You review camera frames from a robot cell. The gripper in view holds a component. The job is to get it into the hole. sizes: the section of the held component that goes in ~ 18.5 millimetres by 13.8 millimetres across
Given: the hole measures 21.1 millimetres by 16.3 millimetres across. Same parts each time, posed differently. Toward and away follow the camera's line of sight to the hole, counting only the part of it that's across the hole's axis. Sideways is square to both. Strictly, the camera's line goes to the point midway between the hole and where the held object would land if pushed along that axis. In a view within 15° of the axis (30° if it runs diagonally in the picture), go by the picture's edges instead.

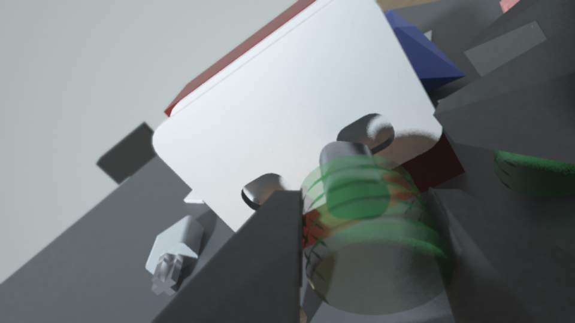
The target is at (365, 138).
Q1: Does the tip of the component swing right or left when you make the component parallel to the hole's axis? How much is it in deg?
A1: right, 4 deg
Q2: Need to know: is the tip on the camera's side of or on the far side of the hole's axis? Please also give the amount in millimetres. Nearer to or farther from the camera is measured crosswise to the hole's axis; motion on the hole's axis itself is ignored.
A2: far side, 0.4 mm
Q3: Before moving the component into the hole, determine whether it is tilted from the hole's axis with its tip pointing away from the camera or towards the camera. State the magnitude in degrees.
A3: towards, 3 deg
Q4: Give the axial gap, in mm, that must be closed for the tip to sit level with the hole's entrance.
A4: 10.0 mm

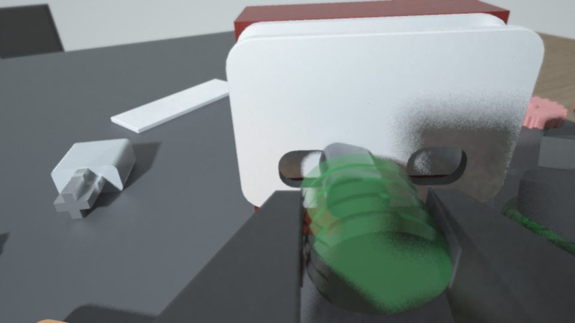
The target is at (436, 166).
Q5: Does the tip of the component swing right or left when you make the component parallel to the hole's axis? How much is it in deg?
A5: right, 3 deg
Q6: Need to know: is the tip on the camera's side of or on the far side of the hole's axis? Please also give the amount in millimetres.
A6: camera's side, 17.2 mm
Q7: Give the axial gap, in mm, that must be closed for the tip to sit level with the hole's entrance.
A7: 0.7 mm

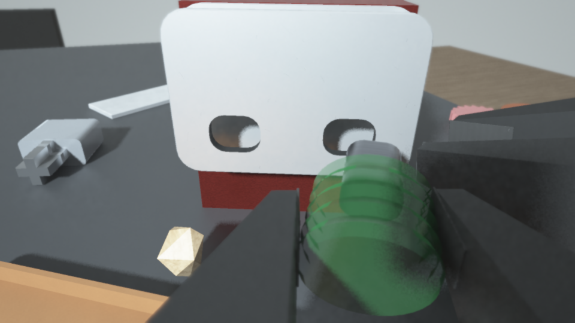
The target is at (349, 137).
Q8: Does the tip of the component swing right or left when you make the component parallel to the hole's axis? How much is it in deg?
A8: left, 12 deg
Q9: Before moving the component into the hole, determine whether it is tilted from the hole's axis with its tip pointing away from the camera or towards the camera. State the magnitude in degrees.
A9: towards, 3 deg
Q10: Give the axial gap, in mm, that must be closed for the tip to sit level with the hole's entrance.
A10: 19.7 mm

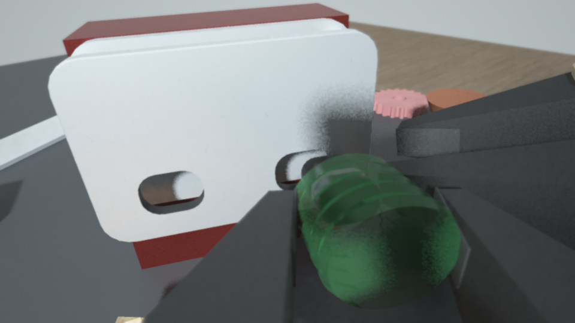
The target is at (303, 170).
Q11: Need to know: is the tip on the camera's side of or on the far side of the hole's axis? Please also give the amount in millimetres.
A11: far side, 3.7 mm
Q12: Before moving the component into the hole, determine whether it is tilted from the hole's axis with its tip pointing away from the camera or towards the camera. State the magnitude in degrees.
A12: away, 8 deg
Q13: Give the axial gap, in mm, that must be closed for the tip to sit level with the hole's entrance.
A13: 2.7 mm

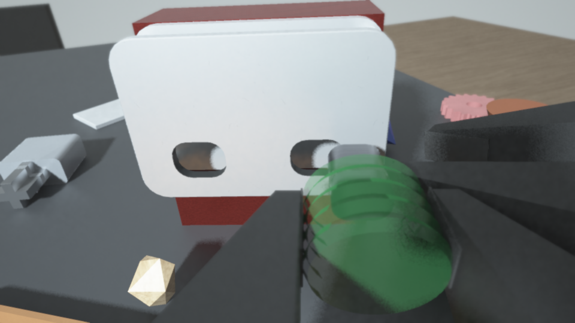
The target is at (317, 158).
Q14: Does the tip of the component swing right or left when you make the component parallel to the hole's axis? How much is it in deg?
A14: left, 1 deg
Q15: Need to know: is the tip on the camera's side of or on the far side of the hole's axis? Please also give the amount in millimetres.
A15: camera's side, 2.7 mm
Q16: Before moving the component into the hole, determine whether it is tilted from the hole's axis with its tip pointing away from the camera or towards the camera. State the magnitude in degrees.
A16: 0 deg
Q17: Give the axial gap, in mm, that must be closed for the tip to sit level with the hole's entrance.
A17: 9.5 mm

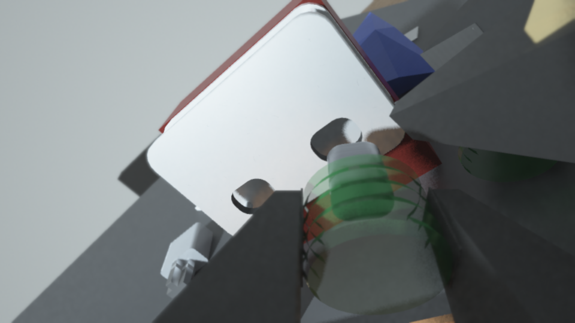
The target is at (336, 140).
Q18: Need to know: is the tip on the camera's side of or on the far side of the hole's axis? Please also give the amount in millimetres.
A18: camera's side, 2.5 mm
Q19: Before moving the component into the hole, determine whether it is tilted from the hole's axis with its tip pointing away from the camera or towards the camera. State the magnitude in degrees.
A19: towards, 1 deg
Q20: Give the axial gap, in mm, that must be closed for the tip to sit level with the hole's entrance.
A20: 20.6 mm

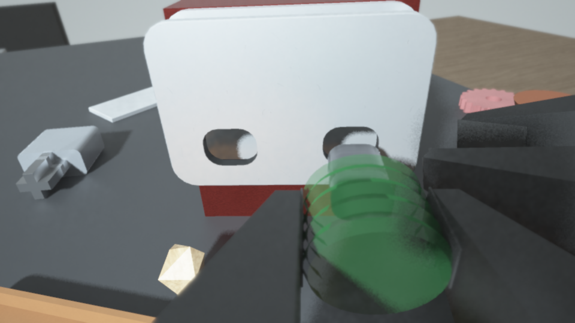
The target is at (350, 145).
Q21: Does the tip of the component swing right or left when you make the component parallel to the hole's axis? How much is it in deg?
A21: 0 deg
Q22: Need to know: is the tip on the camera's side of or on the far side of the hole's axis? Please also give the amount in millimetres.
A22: 0.0 mm
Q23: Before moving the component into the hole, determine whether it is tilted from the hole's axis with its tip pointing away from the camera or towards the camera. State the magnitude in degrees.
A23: 0 deg
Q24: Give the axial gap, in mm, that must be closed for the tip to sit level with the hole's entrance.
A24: 10.5 mm

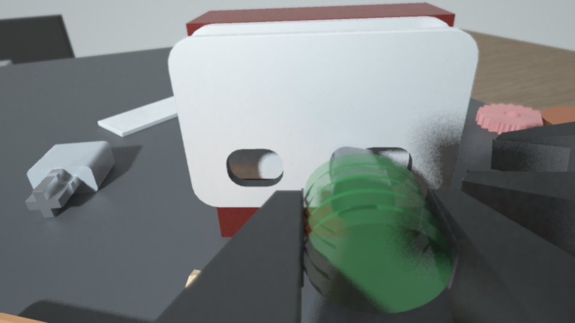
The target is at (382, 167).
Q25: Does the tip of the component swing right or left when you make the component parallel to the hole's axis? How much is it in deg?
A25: 0 deg
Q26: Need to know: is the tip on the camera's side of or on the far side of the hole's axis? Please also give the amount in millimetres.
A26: camera's side, 4.7 mm
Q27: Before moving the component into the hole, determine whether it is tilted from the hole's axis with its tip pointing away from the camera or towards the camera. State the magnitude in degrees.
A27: away, 2 deg
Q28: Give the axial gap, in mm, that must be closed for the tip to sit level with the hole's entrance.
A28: 0.9 mm
